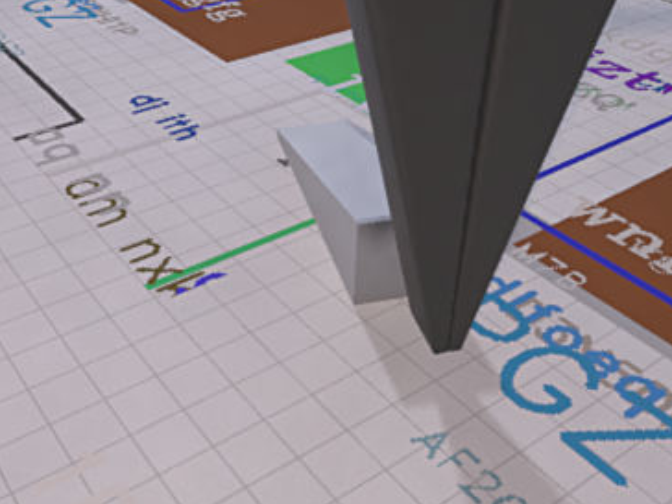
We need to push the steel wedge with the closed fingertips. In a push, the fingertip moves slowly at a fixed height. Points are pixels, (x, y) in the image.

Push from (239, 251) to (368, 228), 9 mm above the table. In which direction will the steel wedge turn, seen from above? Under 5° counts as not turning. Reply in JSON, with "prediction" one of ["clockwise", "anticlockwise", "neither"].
{"prediction": "anticlockwise"}

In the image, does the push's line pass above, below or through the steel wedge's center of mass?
Below it

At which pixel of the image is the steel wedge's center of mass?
(360, 200)

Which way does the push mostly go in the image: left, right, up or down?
right
